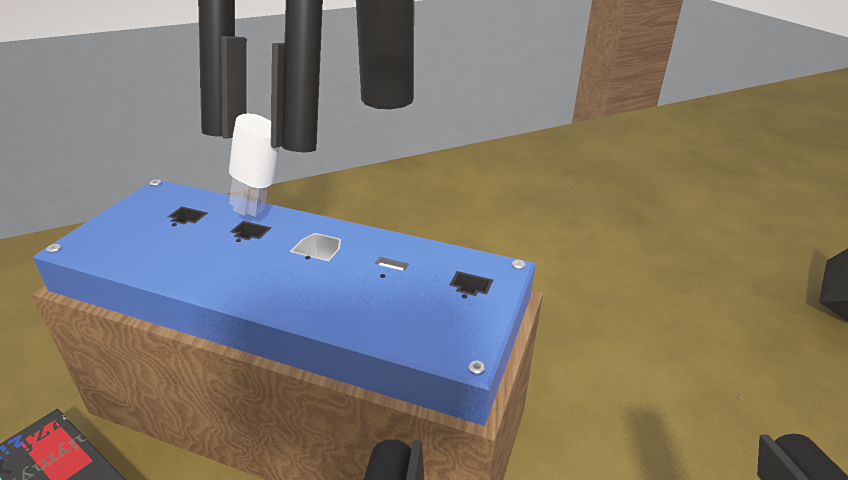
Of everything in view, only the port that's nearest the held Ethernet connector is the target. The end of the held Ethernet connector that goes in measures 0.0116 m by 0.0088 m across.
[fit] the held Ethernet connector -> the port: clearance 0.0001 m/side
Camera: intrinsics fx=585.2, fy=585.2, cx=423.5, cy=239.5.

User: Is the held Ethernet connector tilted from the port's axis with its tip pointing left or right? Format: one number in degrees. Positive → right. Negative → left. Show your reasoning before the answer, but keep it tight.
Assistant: Tip at (246, 206)
30 mm back along its center line: (256, 143)
If it were straight, that would be at (233, 135)
The difference has a component of 21.0 px right
At about 2.87 px/mm, that's 21.0 / 2.87 = 7.3 mm
Its top leans asin(7.3 / 30) = 14° that way, so its tip points left
=> -14
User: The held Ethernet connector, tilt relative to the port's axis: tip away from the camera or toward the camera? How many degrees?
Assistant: away, 11°
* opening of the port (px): (250, 229)
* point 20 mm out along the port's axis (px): (242, 186)
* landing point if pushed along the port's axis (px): (251, 232)
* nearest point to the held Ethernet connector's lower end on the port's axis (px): (246, 204)
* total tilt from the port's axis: 18°
